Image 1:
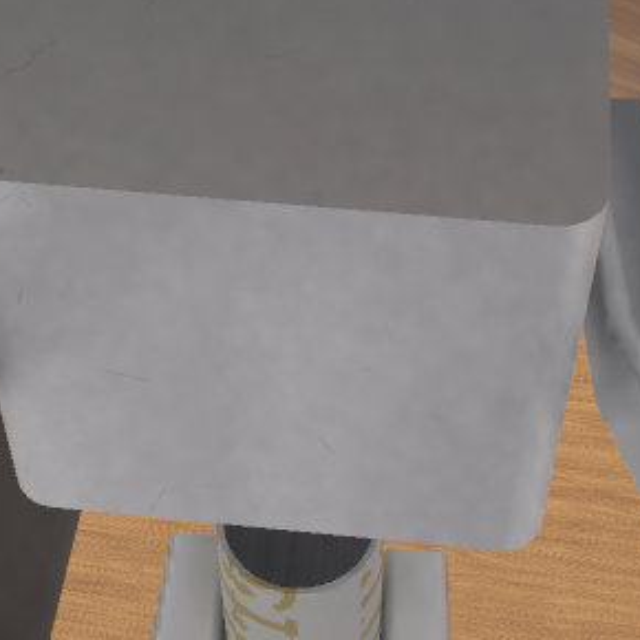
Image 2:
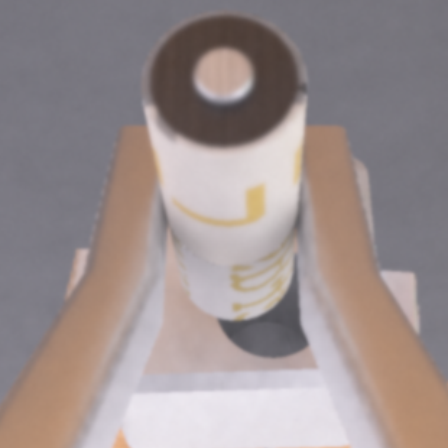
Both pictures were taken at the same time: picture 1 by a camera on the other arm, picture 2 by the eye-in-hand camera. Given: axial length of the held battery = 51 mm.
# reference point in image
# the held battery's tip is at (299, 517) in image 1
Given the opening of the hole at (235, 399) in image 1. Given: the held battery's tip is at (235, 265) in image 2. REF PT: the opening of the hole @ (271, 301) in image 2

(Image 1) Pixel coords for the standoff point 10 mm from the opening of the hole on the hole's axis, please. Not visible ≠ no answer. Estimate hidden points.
(239, 464)
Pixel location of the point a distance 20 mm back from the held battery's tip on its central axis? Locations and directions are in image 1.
(303, 628)
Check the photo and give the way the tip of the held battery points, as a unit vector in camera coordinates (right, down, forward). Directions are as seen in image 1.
[-0.03, -0.70, -0.72]
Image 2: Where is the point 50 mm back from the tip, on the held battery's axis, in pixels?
(224, 79)
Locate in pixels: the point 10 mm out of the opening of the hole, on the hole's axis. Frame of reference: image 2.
(273, 276)
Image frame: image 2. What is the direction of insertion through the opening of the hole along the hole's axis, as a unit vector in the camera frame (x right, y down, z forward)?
[0.00, 0.47, 0.88]
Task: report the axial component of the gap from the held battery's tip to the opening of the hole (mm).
16.7 mm
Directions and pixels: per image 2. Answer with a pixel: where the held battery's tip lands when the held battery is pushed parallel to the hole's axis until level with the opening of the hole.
(236, 307)
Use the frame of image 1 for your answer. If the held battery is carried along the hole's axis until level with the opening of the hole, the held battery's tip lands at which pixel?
(298, 413)
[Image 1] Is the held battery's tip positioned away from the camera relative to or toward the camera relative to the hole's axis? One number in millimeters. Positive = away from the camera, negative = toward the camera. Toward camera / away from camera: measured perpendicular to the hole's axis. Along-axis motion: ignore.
-1.4
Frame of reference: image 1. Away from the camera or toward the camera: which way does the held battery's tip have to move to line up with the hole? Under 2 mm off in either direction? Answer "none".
none
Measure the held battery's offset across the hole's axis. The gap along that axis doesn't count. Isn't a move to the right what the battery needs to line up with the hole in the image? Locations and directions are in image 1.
No
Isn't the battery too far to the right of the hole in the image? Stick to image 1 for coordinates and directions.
Yes
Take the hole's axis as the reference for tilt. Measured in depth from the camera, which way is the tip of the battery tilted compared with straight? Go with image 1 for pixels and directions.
Away from the camera
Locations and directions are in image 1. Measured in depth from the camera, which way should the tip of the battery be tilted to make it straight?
Toward the camera
